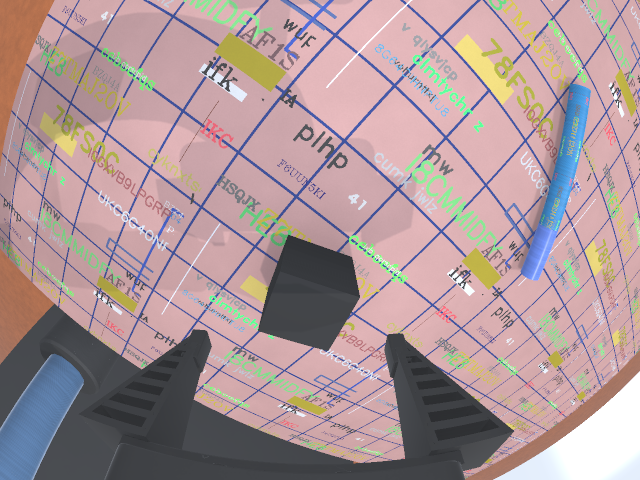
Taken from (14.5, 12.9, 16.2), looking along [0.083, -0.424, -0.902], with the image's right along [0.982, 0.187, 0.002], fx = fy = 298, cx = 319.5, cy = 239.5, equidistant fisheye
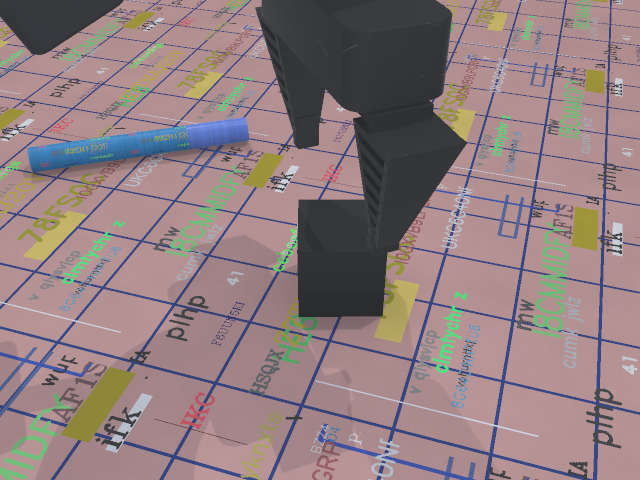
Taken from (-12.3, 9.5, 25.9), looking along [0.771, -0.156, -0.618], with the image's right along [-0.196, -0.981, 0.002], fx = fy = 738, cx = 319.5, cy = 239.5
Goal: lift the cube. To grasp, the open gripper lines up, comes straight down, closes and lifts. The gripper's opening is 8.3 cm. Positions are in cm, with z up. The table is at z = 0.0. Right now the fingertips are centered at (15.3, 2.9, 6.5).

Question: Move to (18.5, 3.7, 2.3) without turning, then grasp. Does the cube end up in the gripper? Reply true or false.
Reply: false

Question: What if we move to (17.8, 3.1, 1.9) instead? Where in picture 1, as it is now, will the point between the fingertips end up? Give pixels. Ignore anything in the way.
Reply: (343, 291)

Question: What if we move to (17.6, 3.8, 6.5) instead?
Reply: (349, 336)
